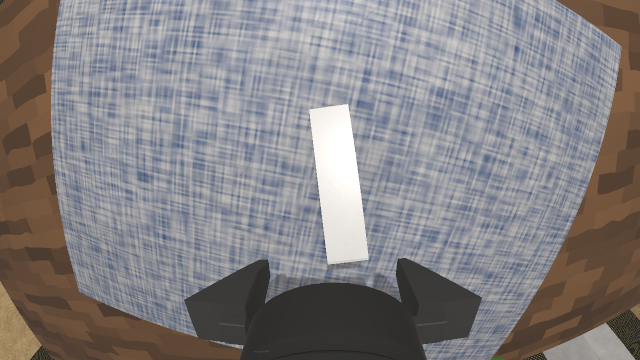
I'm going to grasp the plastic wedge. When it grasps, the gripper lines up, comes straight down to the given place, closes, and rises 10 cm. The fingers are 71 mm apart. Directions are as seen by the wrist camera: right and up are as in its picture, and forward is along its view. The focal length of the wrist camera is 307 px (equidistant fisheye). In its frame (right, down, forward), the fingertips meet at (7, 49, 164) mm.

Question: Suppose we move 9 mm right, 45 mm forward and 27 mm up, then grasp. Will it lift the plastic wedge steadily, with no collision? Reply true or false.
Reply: true

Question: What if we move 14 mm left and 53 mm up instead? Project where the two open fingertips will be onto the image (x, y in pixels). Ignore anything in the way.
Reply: (243, 173) and (374, 171)

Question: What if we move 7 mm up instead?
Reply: (269, 256) and (397, 254)
